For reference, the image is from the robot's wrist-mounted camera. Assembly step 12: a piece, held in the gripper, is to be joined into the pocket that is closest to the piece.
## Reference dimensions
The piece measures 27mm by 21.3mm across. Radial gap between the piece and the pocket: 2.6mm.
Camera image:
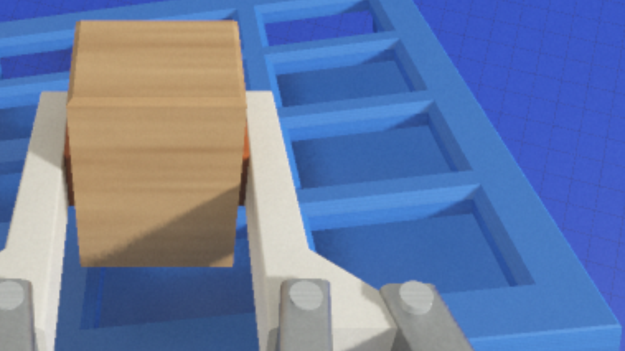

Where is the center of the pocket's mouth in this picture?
(181, 264)
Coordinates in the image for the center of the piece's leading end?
(156, 224)
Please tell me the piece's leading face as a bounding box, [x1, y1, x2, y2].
[86, 187, 226, 265]
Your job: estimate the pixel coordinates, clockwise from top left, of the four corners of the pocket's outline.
(102, 231), (261, 213), (275, 302), (91, 321)
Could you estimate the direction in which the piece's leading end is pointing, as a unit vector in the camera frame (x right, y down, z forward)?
[0.00, 0.74, 0.67]
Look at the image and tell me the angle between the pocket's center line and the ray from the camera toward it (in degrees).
52°
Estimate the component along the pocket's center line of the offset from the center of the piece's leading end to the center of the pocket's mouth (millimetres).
7 mm
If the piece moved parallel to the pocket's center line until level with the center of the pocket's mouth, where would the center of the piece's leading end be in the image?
(162, 254)
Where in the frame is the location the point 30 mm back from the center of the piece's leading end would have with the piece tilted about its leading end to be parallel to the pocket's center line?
(131, 82)
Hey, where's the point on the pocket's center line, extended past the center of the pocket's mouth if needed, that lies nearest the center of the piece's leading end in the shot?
(176, 233)
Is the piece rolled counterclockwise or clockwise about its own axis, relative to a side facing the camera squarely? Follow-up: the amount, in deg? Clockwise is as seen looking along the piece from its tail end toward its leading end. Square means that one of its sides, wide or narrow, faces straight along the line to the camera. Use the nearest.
0°
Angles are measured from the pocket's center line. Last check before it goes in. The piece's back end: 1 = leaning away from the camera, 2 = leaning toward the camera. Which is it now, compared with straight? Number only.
2
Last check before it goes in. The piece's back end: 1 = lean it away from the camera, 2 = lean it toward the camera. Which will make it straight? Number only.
1
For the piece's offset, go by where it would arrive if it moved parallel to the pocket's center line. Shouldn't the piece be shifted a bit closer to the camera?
Yes
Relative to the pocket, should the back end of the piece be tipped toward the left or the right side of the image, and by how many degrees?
Toward the left side, 7 degrees
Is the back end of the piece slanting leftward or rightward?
It slants rightward.
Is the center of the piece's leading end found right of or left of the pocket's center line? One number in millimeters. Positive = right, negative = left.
-3
